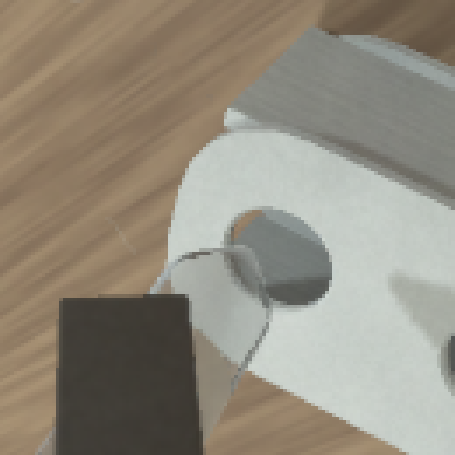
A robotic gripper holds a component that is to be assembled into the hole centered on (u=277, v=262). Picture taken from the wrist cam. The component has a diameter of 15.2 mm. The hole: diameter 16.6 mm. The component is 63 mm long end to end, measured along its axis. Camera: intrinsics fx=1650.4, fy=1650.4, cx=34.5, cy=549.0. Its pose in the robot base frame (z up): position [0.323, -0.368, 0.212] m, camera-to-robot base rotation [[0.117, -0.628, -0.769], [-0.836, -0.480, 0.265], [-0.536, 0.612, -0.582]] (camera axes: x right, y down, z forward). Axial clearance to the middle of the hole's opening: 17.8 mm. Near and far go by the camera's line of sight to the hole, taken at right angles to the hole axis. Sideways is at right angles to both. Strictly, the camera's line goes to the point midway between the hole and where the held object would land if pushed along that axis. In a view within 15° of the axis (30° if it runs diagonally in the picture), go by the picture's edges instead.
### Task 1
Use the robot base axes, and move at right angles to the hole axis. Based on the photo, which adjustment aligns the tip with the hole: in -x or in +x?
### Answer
-x
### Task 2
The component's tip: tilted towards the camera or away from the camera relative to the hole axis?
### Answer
away
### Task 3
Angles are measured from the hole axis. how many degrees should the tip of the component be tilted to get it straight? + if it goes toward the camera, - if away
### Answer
+12.1°
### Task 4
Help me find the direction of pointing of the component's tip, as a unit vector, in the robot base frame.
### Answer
[-0.16, 0.16, -0.97]
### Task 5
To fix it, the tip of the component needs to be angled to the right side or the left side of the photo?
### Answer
It needs to be angled to the right side.
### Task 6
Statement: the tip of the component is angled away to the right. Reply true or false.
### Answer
false
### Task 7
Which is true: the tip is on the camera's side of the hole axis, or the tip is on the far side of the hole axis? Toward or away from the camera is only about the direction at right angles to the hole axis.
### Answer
camera's side
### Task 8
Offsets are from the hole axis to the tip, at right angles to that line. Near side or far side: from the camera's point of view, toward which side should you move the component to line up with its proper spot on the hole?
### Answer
Far side
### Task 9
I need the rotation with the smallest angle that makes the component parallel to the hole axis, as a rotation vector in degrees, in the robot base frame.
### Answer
[-9, -10, 0]
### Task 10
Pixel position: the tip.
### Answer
(242, 258)
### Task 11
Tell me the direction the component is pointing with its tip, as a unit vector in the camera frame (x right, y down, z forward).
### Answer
[0.37, -0.57, 0.74]
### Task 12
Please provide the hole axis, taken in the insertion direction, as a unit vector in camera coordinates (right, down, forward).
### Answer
[0.54, -0.61, 0.58]
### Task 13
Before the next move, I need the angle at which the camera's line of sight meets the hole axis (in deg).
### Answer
41.6°
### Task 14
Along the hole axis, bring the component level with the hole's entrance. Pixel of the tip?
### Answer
(302, 192)
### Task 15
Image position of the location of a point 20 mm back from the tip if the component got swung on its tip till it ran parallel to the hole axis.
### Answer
(168, 340)
